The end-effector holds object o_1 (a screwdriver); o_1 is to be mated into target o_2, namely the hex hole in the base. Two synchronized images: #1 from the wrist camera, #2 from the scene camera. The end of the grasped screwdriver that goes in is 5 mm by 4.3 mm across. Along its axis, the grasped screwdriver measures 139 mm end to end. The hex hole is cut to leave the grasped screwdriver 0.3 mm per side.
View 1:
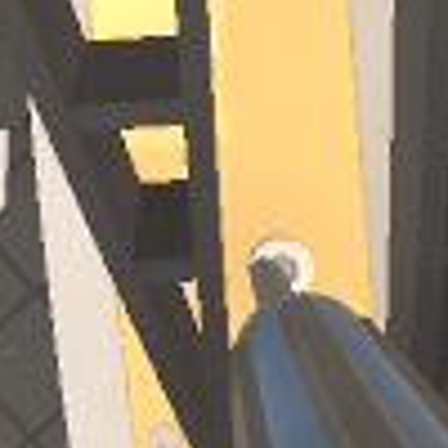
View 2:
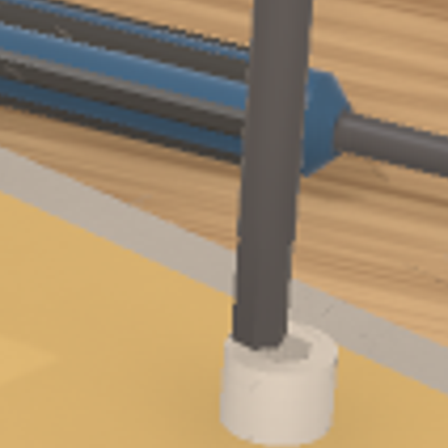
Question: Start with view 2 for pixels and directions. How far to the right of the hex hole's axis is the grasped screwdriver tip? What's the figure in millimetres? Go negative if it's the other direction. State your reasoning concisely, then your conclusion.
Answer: Leading end at (258, 338), hex hole at (281, 347)
Gap along the axis ≈ 1.7 mm
Pushed straight in, it lands at (257, 356)
Its miss has a component of 23.6 px to the left
Scale that way ≈ 11.67 px/mm
Offset = 23.6 / 11.67 = 2.0 mm
So: -2.0
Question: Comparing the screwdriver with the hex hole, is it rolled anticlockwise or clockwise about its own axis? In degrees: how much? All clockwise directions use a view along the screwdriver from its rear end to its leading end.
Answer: Can't tell exactly from this view: somewhere between 16° clockwise and 17° anticlockwise. I'd look again from closer, or from another side.
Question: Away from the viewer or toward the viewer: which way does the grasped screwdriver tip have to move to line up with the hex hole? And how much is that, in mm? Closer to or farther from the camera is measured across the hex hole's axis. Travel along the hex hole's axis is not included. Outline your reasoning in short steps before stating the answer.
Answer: Leading end at (258, 338), hex hole at (281, 347)
Gap along the axis ≈ 1.7 mm
Pushed straight in, it lands at (257, 356)
Its miss has a component of 11.0 px toward the viewer
Scale that way ≈ 5.52 px/mm
Offset = 11.0 / 5.52 = 2.0 mm
So: 2.0 mm away
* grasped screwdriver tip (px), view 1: (263, 271)
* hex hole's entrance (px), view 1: (281, 270)
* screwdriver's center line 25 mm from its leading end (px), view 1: (274, 296)
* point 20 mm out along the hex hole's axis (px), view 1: (293, 289)
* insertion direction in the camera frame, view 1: [-0.11, -0.17, 0.98]
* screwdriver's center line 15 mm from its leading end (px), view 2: (270, 183)
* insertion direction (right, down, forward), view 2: [-0.11, 0.89, 0.44]
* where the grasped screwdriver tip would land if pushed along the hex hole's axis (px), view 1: (262, 269)
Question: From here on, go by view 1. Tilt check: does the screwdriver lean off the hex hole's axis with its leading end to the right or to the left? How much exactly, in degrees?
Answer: 1° right
